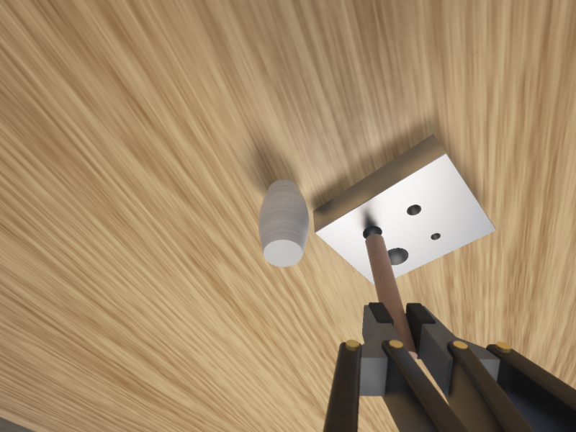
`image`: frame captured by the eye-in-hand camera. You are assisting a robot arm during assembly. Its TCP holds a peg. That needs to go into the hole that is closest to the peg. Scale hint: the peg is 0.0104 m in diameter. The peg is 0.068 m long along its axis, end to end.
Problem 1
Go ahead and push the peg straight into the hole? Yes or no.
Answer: Yes. It's lined up and straight, so push it straight in.
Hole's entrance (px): [372, 233]
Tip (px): [374, 240]
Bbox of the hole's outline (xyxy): [362, 226, 382, 240]
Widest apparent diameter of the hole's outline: 20 px
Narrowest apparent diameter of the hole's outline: 14 px
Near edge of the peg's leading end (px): [372, 234]
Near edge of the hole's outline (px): [370, 226]
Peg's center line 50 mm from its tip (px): [394, 319]
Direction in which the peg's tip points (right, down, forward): [0.01, -0.65, 0.76]
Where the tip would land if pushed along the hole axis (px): [372, 233]
